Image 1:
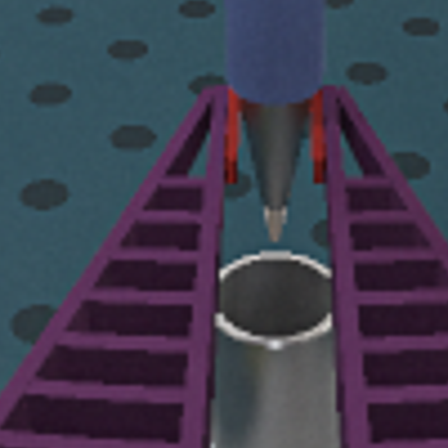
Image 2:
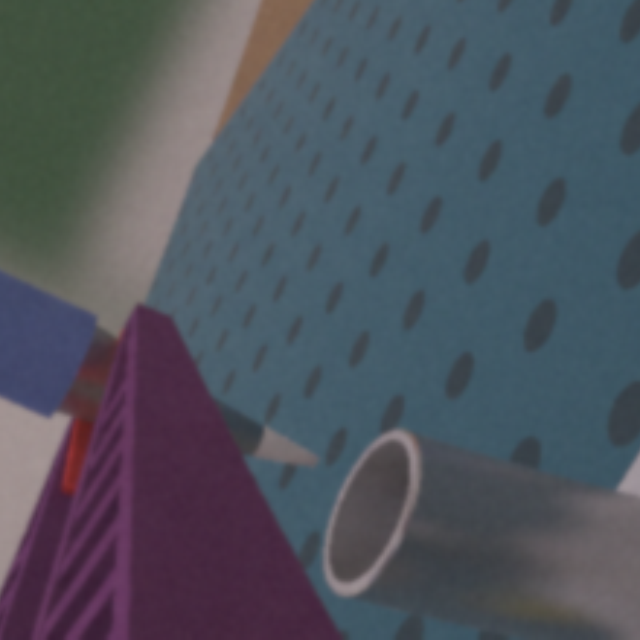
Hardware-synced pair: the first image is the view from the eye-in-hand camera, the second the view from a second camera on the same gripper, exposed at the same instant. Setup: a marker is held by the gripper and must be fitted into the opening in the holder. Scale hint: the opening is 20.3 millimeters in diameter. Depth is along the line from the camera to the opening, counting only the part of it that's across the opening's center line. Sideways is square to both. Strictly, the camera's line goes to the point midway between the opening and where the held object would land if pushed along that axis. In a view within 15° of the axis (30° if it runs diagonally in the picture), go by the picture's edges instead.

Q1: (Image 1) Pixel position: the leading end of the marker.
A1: [275, 238]
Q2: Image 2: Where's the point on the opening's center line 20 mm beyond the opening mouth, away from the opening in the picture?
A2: [223, 462]
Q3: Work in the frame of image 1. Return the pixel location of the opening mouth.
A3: [275, 296]
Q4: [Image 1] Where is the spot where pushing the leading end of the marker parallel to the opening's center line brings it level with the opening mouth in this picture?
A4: [275, 266]
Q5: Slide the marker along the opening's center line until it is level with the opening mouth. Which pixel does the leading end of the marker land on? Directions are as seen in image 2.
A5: [361, 476]
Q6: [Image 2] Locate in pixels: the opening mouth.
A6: [368, 511]
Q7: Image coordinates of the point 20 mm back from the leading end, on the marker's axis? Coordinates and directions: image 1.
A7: [275, 148]
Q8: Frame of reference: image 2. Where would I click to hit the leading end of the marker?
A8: [315, 461]
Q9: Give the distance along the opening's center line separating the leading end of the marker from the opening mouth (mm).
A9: 6.8 mm
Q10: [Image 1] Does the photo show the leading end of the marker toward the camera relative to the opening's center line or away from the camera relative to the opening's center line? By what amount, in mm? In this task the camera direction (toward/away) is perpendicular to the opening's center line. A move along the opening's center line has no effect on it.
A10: Away, 7.6 mm
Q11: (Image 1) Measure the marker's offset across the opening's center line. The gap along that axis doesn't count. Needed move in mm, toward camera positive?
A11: 7.6 mm
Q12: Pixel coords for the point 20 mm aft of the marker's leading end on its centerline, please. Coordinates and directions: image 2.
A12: [174, 409]
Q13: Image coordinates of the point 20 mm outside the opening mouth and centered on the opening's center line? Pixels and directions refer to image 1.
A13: [275, 210]
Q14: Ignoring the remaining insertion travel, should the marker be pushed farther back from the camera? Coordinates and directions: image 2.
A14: No.
